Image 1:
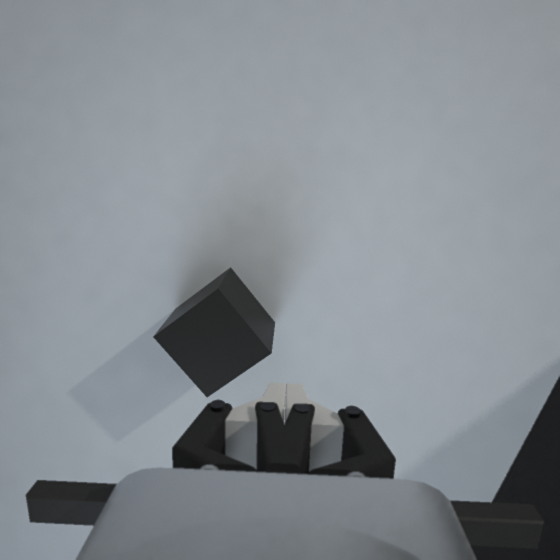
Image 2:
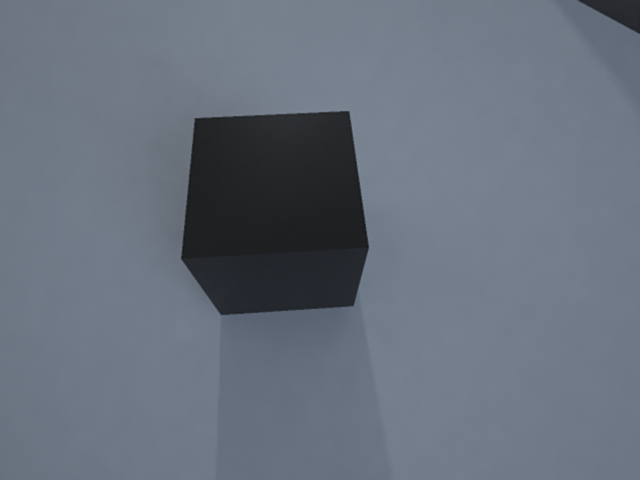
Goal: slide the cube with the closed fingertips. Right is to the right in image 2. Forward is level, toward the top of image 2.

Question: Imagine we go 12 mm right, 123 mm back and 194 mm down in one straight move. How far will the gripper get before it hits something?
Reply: About 199 mm
